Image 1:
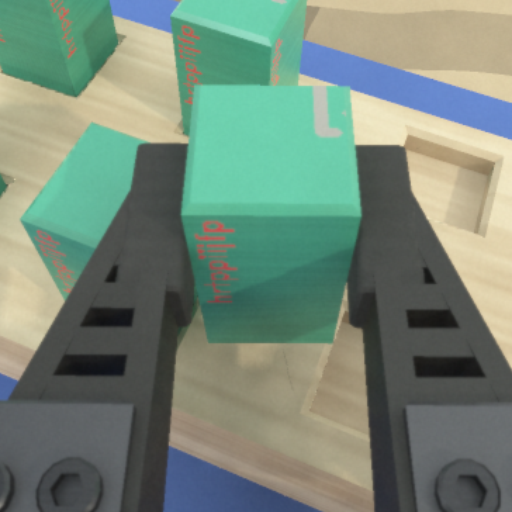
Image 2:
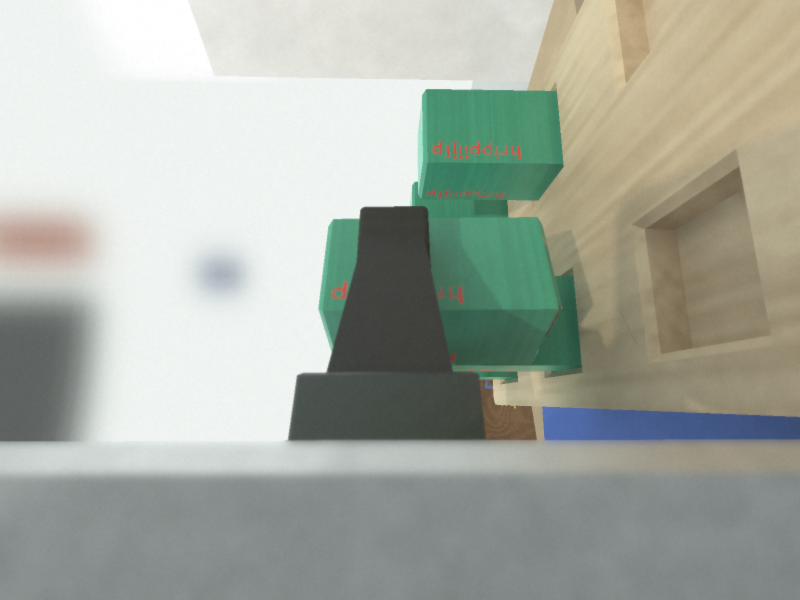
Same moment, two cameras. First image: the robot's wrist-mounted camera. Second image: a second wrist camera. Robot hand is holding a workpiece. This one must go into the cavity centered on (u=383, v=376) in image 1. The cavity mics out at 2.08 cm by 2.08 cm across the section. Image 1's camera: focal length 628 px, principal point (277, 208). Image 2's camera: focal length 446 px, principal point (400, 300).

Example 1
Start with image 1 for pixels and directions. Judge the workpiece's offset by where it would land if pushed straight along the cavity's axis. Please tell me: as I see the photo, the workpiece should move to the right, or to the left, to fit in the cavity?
To the right
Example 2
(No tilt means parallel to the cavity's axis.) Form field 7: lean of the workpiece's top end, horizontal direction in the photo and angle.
Left, 2°
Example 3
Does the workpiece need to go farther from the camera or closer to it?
Closer to the camera, by 3.6 mm.
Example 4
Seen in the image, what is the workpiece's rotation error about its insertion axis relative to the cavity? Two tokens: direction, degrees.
anticlockwise 21
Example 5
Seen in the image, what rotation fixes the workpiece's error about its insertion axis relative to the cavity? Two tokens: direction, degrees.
clockwise 21
